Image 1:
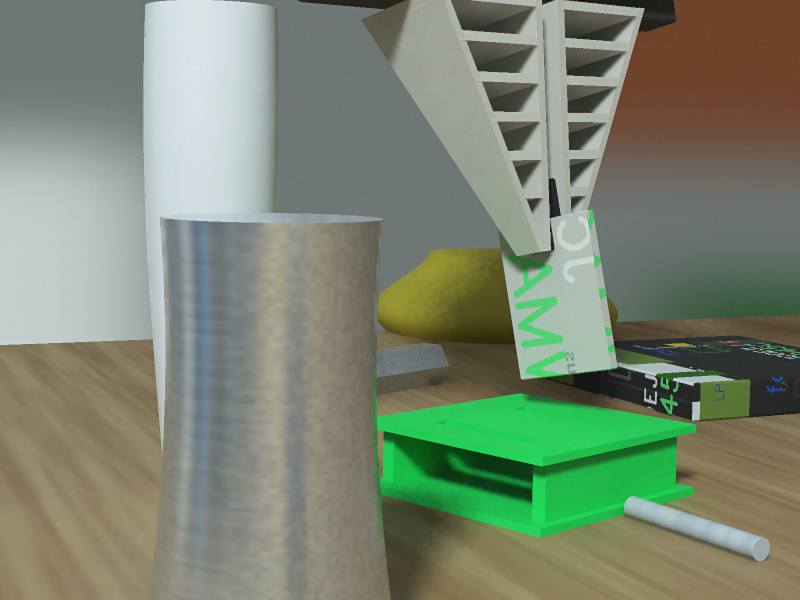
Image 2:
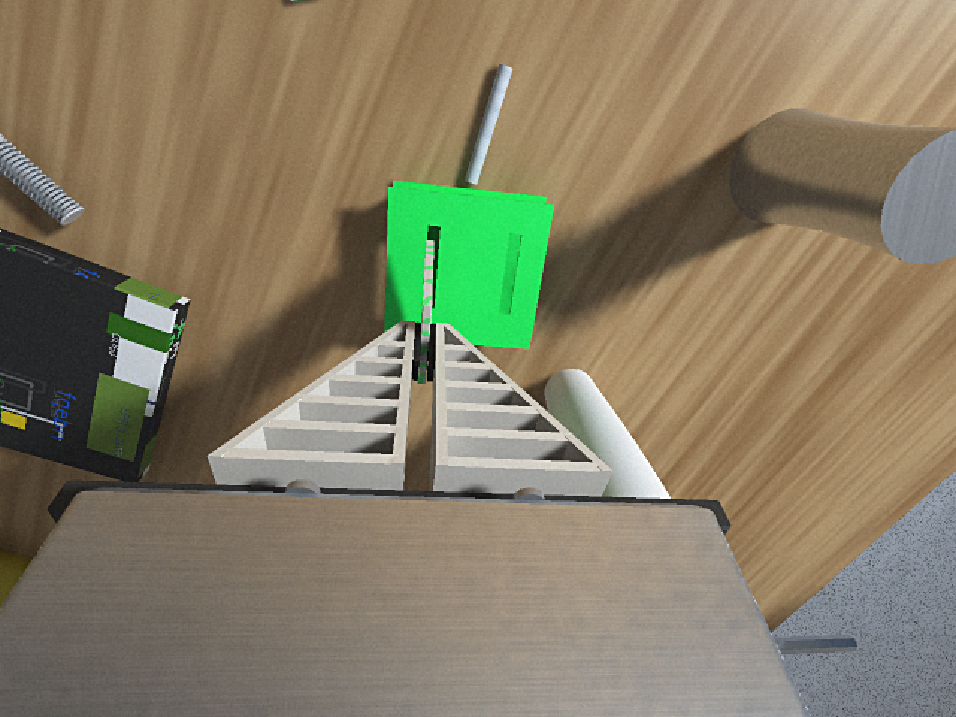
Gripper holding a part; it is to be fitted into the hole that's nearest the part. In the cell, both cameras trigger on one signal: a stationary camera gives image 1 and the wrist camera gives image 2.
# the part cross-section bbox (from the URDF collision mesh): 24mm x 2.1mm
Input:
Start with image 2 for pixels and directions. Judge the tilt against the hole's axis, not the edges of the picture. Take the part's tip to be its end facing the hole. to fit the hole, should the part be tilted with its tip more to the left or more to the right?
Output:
right
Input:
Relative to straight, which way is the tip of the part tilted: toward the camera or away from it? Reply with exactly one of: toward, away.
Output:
toward
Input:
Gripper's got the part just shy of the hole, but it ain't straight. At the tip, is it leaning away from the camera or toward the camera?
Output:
Toward
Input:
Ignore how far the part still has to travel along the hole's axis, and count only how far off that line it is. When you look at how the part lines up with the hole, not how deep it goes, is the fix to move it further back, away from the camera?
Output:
No
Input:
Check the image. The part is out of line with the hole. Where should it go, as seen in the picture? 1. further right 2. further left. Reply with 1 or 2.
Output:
1
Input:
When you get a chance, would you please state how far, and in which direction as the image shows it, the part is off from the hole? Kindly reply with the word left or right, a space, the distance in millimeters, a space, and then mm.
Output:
left 0.8 mm
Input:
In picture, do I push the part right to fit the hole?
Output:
Yes
